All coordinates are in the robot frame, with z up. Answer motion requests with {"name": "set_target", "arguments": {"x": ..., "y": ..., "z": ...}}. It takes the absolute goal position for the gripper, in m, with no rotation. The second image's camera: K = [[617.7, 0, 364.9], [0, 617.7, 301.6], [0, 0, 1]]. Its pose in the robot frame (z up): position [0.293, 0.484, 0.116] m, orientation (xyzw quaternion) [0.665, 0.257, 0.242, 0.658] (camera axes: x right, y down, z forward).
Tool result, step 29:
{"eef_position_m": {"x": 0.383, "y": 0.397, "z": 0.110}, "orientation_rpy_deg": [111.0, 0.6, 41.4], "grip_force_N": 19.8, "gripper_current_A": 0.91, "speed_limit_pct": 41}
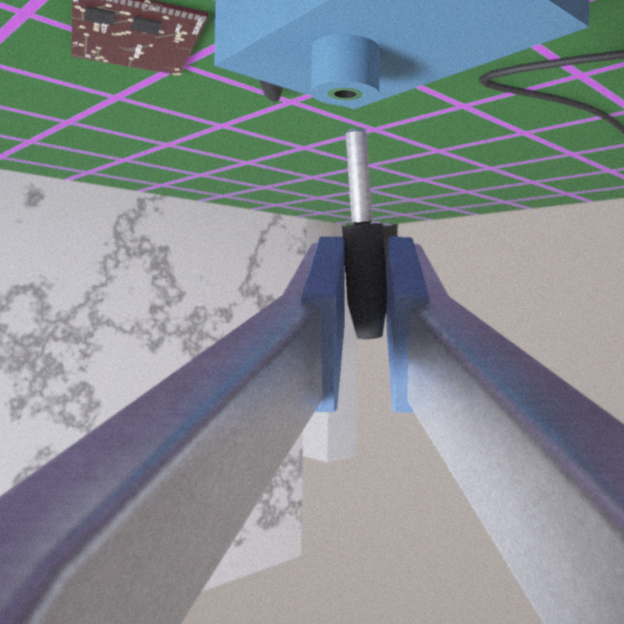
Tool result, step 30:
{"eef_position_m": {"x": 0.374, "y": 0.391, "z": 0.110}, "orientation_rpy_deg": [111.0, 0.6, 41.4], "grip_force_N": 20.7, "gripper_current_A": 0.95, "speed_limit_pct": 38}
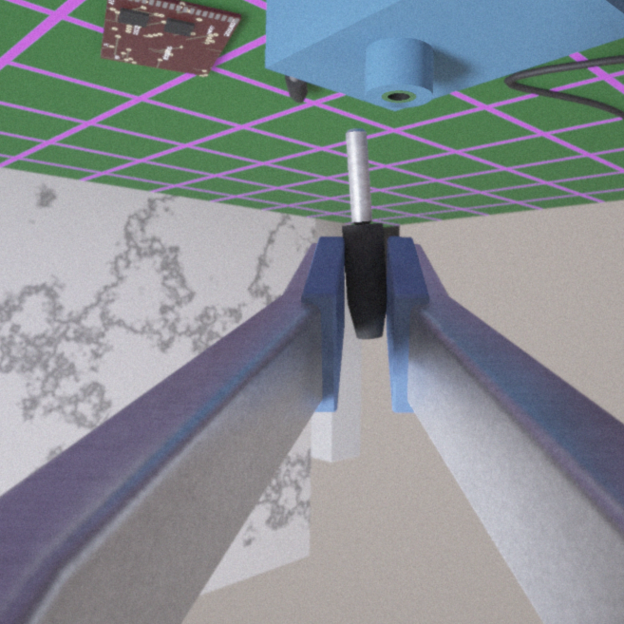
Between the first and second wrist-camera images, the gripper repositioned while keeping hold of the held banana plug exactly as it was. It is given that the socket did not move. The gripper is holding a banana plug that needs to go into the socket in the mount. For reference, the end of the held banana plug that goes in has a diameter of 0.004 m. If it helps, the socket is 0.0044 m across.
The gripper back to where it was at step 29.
{"name": "set_target", "arguments": {"x": 0.383, "y": 0.397, "z": 0.110}}
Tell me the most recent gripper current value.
0.95 A
